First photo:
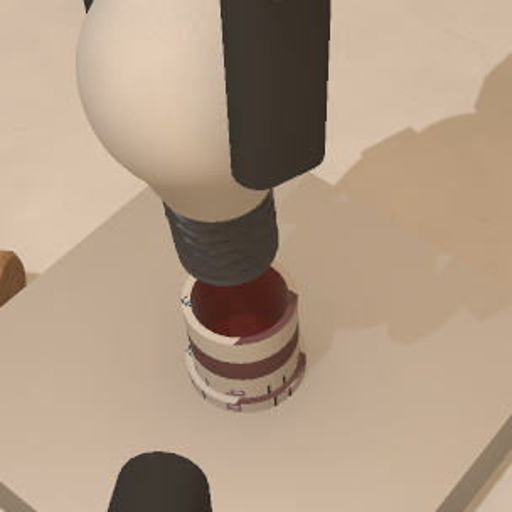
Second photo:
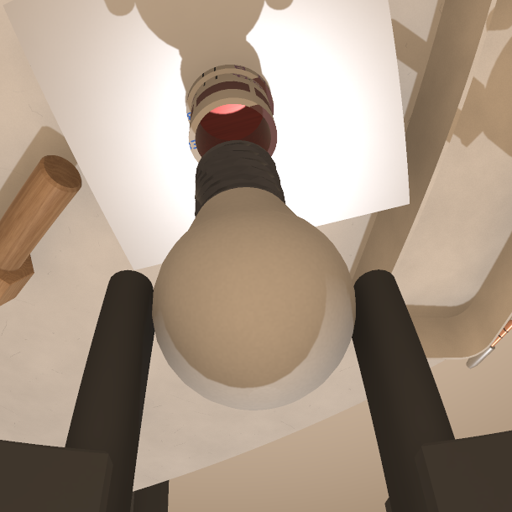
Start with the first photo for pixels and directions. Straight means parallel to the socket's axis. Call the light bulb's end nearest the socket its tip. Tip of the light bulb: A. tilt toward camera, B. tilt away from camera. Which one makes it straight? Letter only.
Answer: A
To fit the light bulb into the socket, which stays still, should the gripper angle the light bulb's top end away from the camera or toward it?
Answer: Angle the top end 3 degrees away from the camera.
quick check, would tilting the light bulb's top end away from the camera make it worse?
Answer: no
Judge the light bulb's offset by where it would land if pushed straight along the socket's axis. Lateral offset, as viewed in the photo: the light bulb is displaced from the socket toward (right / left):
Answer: Left
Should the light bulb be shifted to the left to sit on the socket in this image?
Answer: No
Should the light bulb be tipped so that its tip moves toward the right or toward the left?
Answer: Its tip should move toward the left.
